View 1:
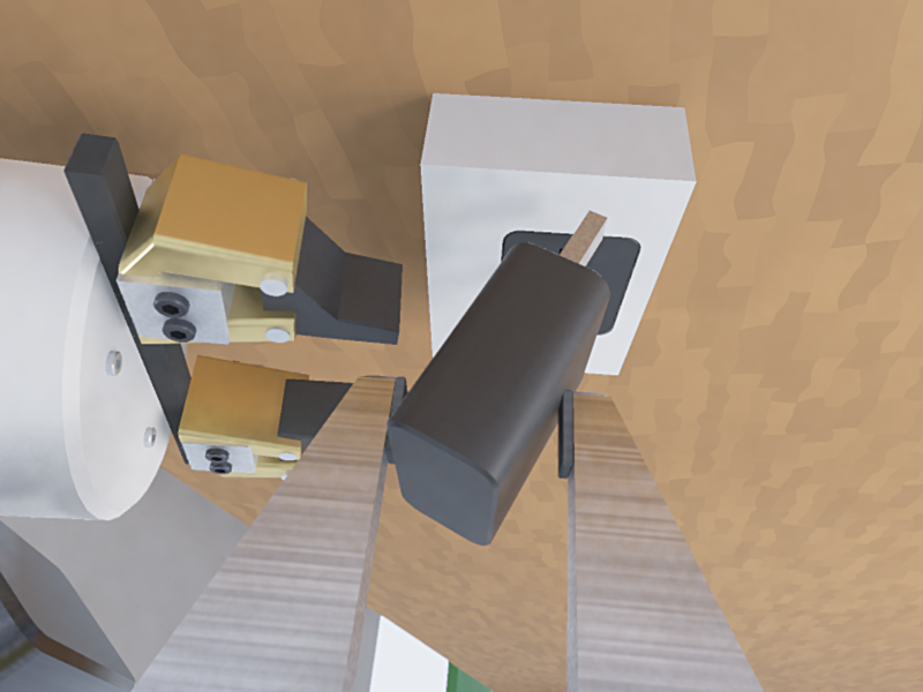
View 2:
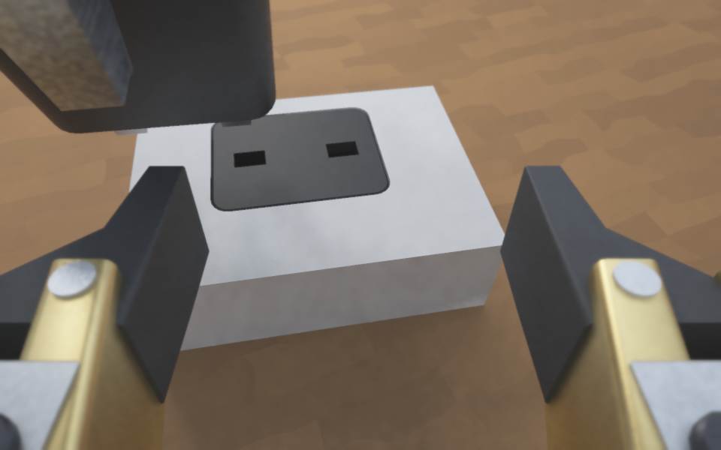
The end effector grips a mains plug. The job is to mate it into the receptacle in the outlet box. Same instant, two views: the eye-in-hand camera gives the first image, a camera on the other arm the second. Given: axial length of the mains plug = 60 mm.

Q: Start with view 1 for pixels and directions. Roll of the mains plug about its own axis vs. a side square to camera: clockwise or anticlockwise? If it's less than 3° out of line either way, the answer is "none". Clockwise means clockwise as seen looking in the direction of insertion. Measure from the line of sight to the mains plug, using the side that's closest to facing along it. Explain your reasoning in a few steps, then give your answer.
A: Across its leading end, its midline runs from [579, 255] to [596, 262]
Square to the camera, that would run from [579, 253] to [595, 263]
So it's rolled about 11° anticlockwise
Answer: Anticlockwise

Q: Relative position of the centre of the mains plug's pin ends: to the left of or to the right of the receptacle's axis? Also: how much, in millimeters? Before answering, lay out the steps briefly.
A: Leading end at [587, 258], receptacle at [562, 288]
Gap along the axis ≈ 10.3 mm
Pushed straight in, it lands at [586, 223]
Its miss has a component of 25.0 px to the right
Scale that way ≈ 4.26 px/mm
Offset = 25.0 / 4.26 = 5.9 mm
Answer: Right, 5.9 mm

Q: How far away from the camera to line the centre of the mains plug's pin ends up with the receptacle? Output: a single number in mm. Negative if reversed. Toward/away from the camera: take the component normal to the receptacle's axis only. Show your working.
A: View 1: leading end at [587, 258], receptacle at [562, 288]
View 2: leading end at [185, 122], receptacle at [296, 154]
Let g be the gap along the axis, d the offset away from view 1's camera, and s the offset to the right in view 1
s ≈ 5.9 mm
In view 1 it looks -6.2 mm out along the axis: 0.78 g + 0.62 d - 0.01 s = -6.2
In view 2 it looks -23.6 mm across the axis (right is positive): 0.98 d - 0.2 s = -23.6
Solving: g = 10.3 mm, d = -22.9 mm
Answer: 22.9

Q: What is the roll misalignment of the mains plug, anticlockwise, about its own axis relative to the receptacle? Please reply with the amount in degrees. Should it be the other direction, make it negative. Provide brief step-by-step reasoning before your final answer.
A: Across its leading end, its midline runs from [579, 255] to [596, 262]
Matched to the receptacle, that would run from [579, 255] to [596, 262]
So it's rolled about 0°
Answer: 0

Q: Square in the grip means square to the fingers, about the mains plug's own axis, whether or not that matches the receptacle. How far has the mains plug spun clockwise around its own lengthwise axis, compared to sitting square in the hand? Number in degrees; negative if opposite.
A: 0
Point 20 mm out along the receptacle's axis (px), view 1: [562, 354]
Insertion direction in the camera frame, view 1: [0.09, -0.84, 0.54]
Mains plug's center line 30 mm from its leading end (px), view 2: [147, 38]
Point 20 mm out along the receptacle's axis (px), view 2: [290, 81]
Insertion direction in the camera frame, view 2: [-0.02, 0.65, 0.76]
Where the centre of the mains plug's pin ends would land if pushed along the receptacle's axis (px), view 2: [195, 157]
